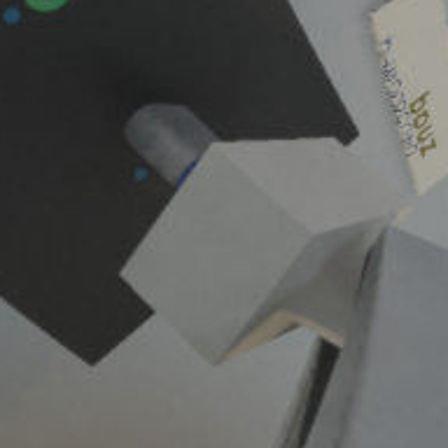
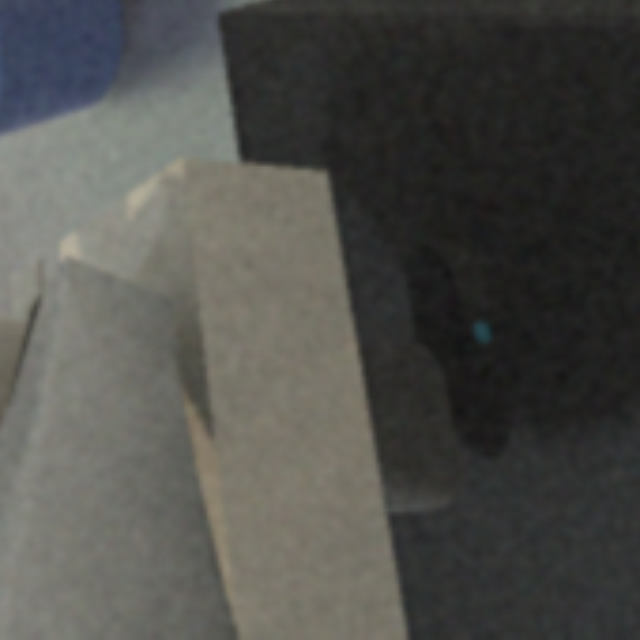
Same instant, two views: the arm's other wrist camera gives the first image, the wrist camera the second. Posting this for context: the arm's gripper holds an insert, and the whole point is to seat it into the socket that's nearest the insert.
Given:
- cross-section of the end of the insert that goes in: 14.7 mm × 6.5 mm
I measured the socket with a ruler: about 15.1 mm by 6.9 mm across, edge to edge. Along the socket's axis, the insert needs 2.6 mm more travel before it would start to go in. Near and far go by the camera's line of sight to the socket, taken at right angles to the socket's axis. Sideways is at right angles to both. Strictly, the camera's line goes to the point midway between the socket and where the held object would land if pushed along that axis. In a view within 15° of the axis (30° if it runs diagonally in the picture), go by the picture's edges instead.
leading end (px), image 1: (154, 120)
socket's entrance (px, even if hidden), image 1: (170, 146)
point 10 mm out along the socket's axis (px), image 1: (204, 185)
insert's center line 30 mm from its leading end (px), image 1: (305, 262)
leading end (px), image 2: (430, 424)
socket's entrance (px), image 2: (437, 321)
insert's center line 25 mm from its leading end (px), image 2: (220, 429)
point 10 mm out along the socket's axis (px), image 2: (366, 359)
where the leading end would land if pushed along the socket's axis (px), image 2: (448, 414)
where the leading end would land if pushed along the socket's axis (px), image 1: (146, 110)

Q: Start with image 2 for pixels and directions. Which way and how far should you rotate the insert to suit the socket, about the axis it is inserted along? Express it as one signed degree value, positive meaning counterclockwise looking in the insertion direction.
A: -26°

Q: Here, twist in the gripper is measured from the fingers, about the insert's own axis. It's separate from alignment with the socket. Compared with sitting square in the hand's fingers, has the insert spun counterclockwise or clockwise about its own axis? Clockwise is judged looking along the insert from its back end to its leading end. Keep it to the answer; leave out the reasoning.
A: clockwise

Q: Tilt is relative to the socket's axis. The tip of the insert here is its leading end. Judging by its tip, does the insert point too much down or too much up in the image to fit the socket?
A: down

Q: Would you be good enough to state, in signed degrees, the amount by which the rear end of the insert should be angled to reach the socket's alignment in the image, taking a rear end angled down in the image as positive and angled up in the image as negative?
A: +20°

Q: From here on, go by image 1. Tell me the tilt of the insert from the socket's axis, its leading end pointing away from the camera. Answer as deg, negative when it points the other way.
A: -20

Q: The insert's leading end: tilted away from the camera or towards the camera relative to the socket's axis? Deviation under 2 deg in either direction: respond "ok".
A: towards

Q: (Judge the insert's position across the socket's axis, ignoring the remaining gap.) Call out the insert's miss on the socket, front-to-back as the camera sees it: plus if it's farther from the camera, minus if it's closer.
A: -9 mm
